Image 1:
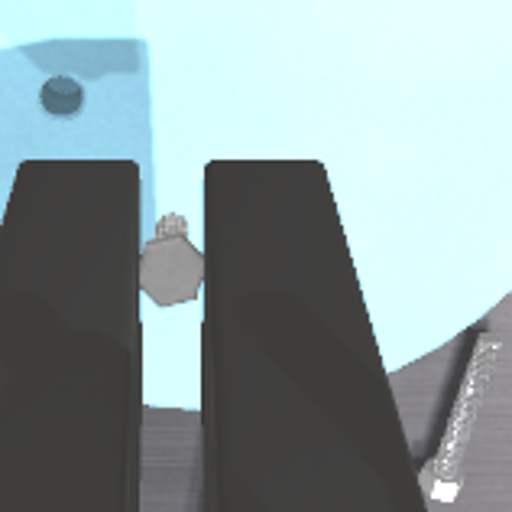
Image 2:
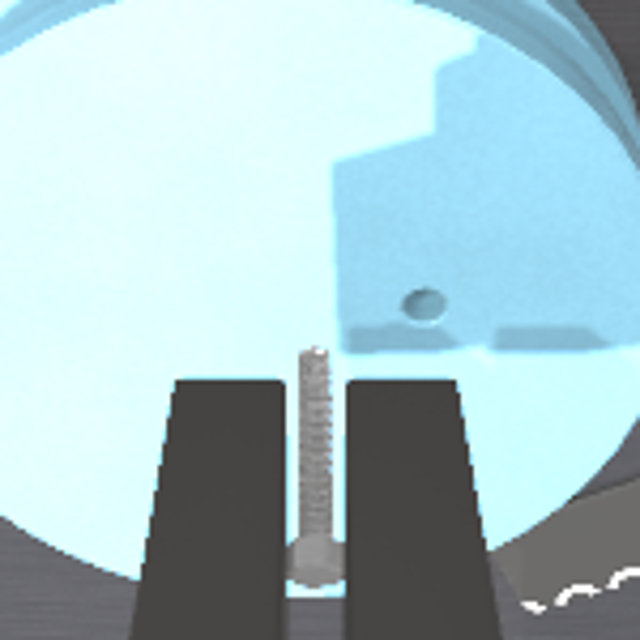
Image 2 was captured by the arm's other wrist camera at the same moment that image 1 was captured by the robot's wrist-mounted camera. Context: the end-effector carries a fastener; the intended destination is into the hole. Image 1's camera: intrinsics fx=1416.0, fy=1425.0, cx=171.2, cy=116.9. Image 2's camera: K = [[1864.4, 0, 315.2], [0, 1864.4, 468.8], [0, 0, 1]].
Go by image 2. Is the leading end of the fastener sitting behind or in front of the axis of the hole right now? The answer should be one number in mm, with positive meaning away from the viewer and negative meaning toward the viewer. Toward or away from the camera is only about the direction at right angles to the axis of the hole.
-7.1

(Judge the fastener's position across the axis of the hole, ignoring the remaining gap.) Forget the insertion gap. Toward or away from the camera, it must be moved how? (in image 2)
Away from the camera

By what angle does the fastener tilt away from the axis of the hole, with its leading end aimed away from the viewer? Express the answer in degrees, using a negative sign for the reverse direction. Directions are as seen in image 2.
-18

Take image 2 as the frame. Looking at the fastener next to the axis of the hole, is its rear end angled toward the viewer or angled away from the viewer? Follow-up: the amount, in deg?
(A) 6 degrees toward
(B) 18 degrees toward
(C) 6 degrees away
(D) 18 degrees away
D
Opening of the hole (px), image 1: [61, 97]
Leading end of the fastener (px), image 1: [172, 228]
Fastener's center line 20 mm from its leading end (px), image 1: [170, 270]
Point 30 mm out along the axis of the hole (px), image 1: [31, 242]
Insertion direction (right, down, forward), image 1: [0.00, -0.38, 0.93]
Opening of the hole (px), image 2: [425, 308]
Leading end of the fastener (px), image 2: [314, 354]
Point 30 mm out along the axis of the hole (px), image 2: [440, 534]
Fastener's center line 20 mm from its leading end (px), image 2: [316, 560]
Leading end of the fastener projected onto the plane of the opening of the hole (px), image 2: [314, 253]
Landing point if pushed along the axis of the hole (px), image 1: [172, 161]

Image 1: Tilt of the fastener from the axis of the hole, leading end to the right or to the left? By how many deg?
Right, 2 degrees

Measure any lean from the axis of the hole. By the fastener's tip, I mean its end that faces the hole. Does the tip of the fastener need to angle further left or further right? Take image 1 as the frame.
Further left

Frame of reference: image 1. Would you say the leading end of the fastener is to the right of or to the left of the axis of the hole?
Right

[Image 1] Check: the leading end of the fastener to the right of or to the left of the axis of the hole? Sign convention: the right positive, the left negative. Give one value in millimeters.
11.2
